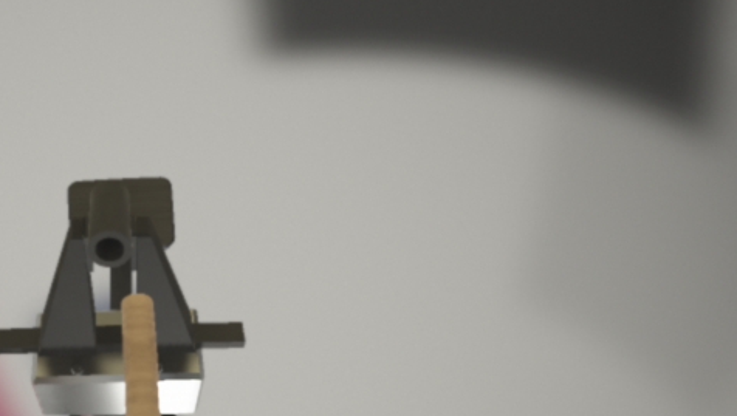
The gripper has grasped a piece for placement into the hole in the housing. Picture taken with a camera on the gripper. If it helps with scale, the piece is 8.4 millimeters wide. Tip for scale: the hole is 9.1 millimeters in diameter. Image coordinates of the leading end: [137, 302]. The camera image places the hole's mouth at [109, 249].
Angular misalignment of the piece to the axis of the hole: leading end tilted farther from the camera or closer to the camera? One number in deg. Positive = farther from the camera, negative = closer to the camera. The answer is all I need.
-12
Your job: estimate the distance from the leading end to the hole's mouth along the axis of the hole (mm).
25.8 mm
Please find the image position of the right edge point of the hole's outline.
[124, 249]
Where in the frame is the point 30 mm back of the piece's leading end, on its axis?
[142, 402]
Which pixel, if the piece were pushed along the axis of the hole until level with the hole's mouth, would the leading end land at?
[134, 247]
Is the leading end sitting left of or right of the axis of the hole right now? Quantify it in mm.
Right, 7.4 mm
